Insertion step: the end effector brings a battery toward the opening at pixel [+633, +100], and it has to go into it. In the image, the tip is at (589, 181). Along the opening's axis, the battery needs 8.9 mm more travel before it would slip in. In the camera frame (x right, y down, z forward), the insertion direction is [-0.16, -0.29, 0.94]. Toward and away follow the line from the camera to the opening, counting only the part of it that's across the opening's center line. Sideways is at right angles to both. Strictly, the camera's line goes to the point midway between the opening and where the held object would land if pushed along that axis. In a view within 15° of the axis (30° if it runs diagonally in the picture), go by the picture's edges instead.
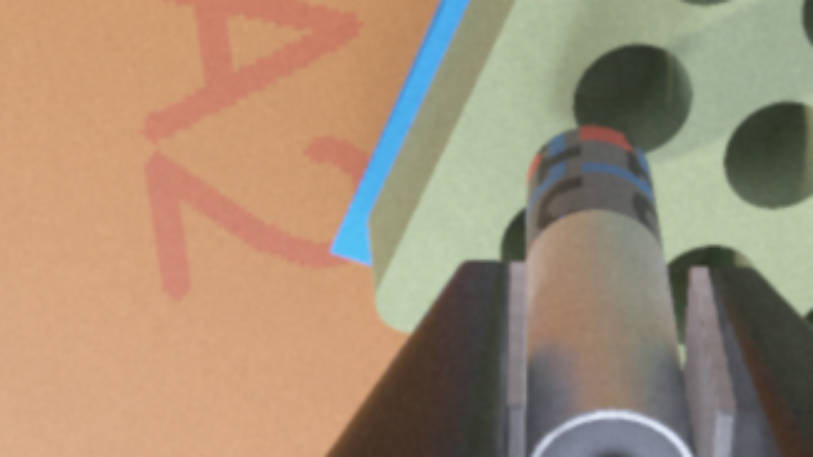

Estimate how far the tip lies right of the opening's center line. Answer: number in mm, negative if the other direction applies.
-8.8
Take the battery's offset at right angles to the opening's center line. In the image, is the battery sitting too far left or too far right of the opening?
Left
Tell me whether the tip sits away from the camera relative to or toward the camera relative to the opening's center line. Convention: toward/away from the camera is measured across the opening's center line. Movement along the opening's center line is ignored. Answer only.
away
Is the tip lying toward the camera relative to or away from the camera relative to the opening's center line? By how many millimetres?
away, 1.9 mm
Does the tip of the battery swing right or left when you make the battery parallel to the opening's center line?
left
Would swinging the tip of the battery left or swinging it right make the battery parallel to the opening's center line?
left
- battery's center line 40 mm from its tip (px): (605, 406)
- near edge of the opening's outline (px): (609, 50)
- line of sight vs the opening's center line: 29 degrees
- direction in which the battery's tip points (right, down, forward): [0.01, -0.30, 0.95]
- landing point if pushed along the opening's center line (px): (574, 146)
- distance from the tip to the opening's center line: 9.0 mm
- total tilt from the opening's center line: 10 degrees
